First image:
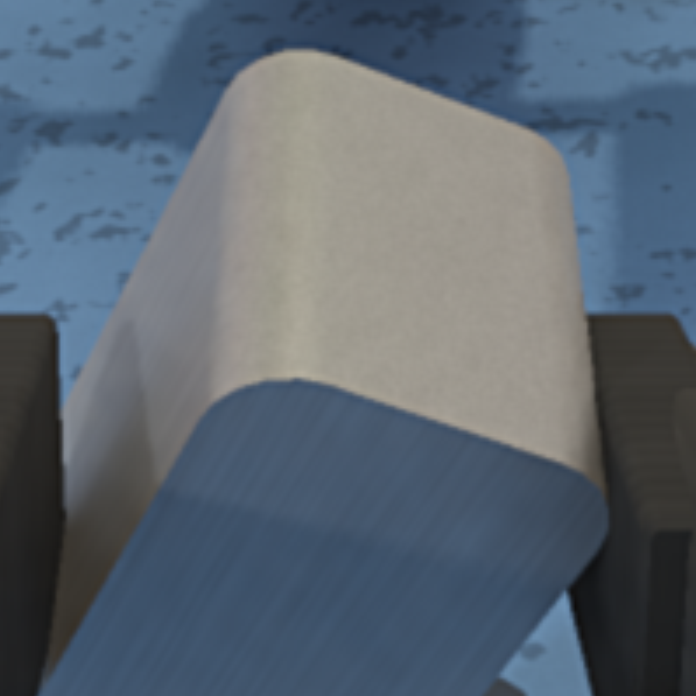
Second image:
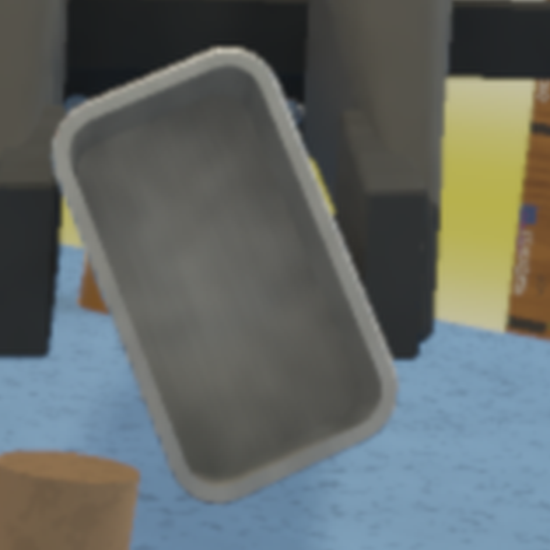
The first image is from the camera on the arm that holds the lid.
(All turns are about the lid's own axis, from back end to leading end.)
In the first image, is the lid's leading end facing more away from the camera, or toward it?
away

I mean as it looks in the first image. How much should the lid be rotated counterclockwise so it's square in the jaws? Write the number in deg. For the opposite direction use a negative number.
24.0

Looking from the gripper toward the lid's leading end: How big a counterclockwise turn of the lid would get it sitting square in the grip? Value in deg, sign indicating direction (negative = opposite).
24.0
